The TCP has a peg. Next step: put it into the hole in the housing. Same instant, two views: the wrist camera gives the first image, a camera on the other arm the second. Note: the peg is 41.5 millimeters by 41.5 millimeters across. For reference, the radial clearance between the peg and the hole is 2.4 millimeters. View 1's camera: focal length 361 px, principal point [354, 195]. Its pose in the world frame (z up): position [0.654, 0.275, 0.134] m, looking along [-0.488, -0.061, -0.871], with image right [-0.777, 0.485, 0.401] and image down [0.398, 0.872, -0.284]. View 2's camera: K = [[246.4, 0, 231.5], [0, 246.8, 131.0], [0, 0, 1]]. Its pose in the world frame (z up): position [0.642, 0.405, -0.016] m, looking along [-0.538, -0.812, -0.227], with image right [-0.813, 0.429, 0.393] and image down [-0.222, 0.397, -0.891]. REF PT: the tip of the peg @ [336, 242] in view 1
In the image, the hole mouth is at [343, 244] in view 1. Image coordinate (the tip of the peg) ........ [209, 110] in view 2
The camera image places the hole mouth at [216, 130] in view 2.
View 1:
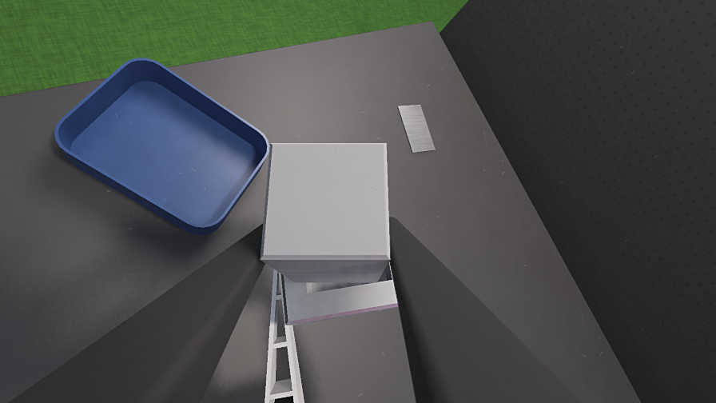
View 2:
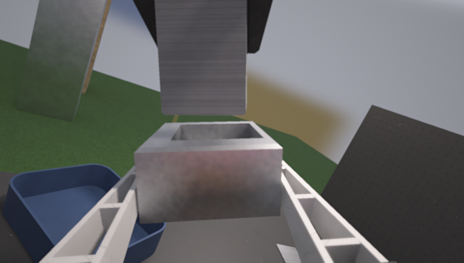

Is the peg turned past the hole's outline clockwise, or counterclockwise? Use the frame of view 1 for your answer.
clockwise

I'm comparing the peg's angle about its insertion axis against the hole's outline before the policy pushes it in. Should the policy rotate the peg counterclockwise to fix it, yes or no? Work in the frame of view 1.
Yes.

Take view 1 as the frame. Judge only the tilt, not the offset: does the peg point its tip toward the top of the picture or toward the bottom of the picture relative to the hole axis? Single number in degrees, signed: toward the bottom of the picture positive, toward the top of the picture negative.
0.0

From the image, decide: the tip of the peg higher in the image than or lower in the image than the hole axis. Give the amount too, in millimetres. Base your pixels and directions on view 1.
lower, 1 mm
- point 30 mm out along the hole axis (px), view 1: [341, 231]
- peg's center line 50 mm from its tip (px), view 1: [330, 216]
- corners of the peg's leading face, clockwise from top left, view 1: [301, 207], [373, 207], [374, 280], [297, 280]
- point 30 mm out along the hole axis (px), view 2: [215, 77]
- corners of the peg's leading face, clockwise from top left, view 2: [164, 115], [184, 107], [244, 107], [243, 115]
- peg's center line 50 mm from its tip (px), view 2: [207, 16]
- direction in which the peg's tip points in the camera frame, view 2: [0.01, 0.98, 0.20]
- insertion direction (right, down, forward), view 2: [0.01, 0.98, 0.20]
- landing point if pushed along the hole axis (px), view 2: [210, 130]
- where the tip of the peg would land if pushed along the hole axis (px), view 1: [337, 246]
